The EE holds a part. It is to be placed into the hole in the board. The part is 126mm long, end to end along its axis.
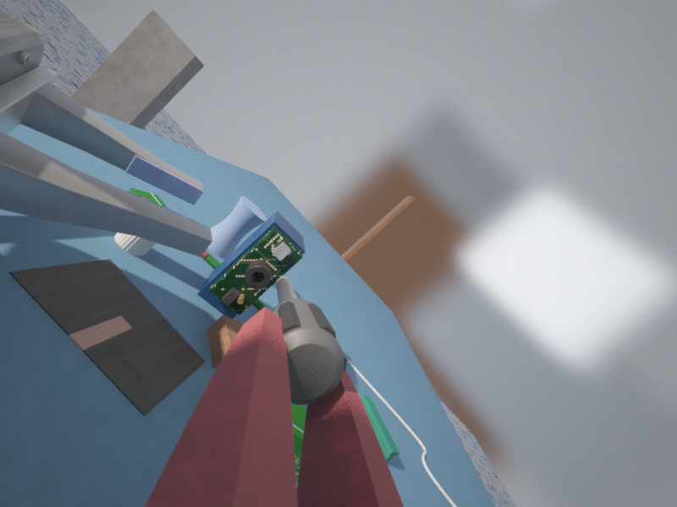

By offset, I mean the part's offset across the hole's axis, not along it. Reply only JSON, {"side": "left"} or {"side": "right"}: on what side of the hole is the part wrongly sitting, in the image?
{"side": "right"}
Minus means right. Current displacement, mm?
-17.0 mm
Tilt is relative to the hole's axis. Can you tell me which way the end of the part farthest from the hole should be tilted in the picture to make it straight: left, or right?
Left
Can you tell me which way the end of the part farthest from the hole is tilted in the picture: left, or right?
Right
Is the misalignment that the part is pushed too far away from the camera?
No
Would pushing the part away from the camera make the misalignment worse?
No
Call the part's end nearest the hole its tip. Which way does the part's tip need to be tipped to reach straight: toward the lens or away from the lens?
Toward the lens, by 13°.
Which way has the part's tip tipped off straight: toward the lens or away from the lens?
Away from the lens, by 13°.
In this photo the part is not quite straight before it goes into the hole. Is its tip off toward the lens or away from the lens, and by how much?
Away from the lens, 13°
